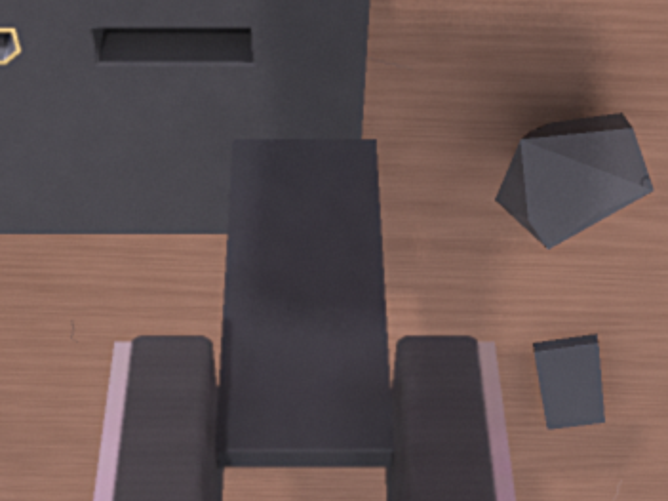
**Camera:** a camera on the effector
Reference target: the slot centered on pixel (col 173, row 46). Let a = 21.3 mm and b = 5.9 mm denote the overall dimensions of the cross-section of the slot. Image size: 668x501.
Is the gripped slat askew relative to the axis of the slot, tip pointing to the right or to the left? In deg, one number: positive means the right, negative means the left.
0
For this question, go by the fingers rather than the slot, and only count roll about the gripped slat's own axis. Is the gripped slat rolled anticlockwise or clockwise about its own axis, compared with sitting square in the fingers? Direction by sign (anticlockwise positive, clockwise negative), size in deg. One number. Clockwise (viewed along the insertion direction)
0
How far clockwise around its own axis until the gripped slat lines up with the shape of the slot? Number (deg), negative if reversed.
0
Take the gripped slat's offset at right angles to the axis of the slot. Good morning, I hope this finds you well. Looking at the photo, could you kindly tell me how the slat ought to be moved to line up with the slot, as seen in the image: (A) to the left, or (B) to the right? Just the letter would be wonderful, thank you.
A
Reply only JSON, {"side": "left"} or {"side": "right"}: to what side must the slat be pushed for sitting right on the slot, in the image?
{"side": "left"}
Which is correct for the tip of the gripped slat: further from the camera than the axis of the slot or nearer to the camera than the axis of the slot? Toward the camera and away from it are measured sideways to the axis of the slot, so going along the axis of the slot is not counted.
further
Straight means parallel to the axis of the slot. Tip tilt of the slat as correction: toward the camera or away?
As correction, the tip should be tilted 3° toward the camera.
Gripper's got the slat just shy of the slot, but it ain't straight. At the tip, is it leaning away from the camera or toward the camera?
Away
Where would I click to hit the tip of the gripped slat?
(304, 148)
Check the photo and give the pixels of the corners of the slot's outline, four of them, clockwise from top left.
(91, 29), (251, 29), (253, 63), (98, 63)
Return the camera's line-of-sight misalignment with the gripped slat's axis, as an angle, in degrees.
43 deg
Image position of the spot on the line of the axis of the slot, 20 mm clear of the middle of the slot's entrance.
(161, 153)
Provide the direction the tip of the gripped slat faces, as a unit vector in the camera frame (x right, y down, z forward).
[0.00, -0.79, 0.61]
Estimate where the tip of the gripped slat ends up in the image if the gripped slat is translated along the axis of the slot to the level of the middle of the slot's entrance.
(304, 87)
